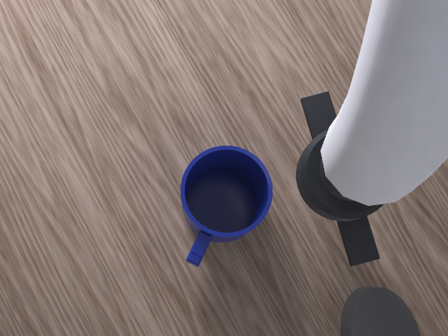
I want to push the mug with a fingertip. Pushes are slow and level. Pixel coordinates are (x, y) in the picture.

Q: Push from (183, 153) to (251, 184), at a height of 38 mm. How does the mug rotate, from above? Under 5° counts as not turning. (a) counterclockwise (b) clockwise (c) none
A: b
